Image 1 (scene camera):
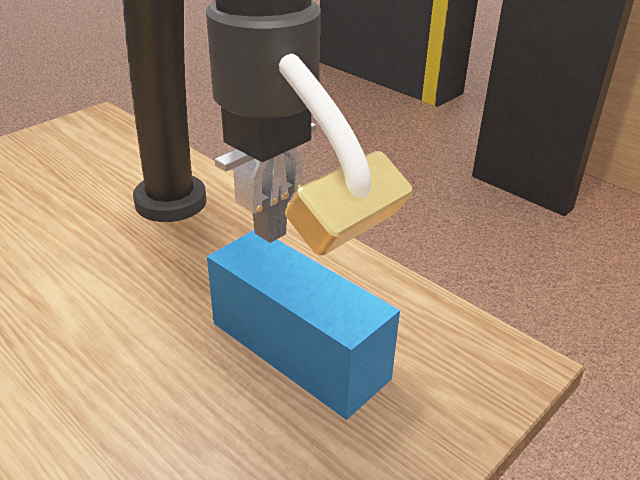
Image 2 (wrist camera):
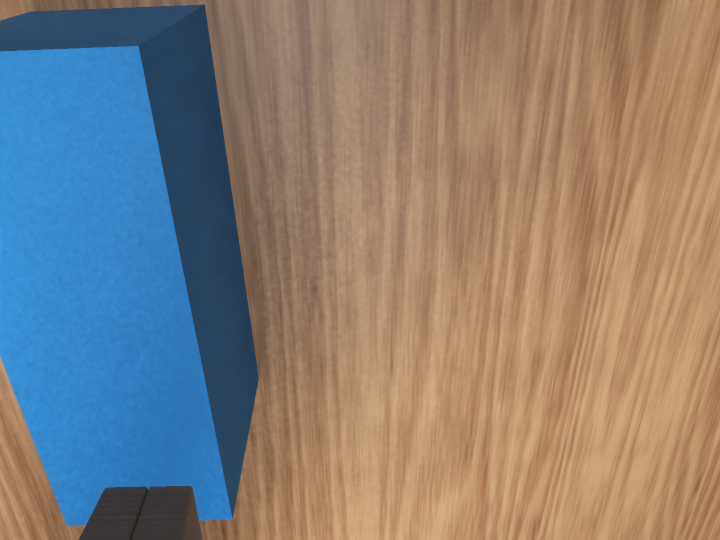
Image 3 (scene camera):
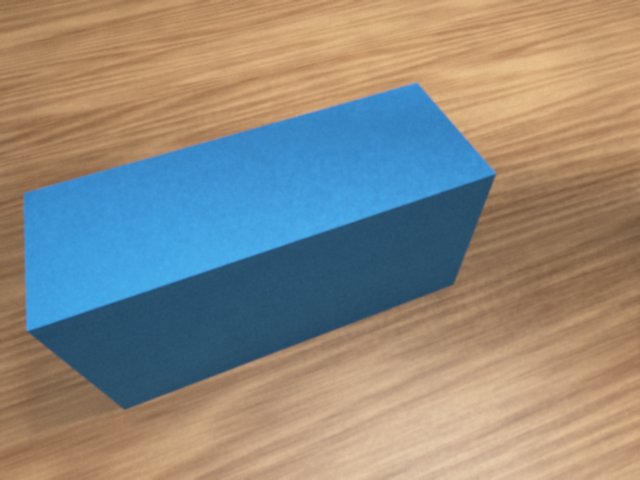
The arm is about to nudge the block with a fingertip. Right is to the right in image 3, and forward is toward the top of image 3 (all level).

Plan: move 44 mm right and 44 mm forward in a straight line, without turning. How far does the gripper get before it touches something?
All the way
